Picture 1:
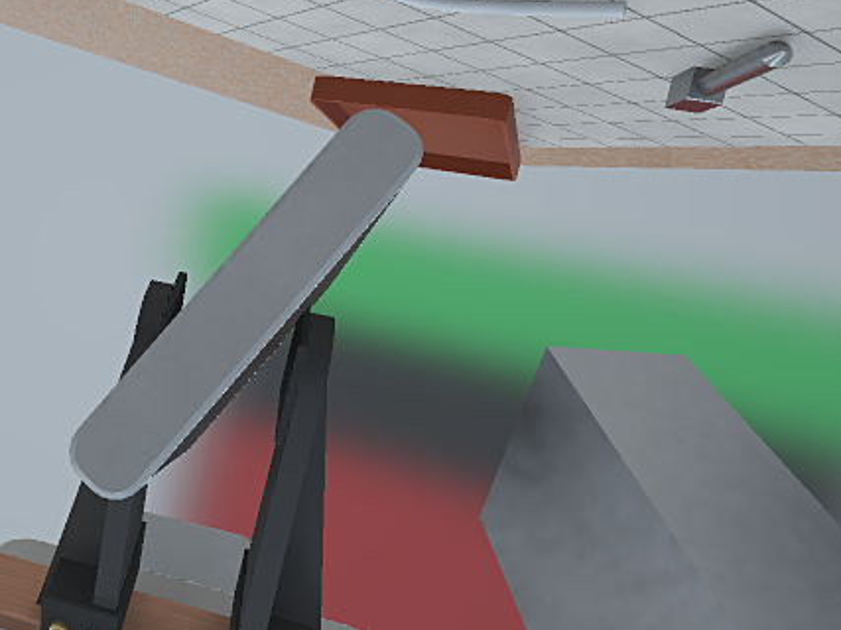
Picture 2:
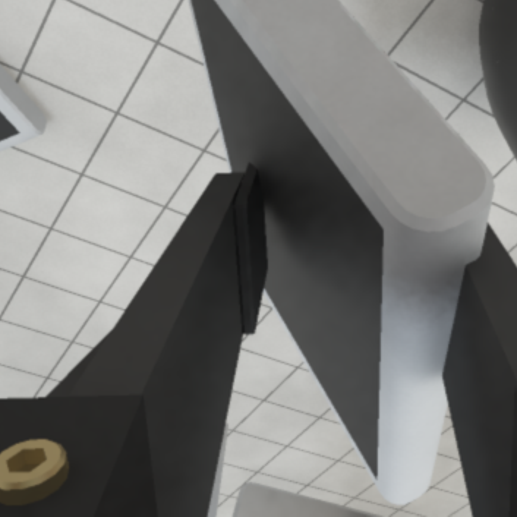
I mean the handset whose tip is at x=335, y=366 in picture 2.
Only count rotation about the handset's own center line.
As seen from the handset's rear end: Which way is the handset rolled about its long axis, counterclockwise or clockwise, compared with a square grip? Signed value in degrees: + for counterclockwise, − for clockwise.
28.9
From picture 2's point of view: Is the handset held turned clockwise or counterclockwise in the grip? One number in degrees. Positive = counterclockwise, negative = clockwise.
28.9
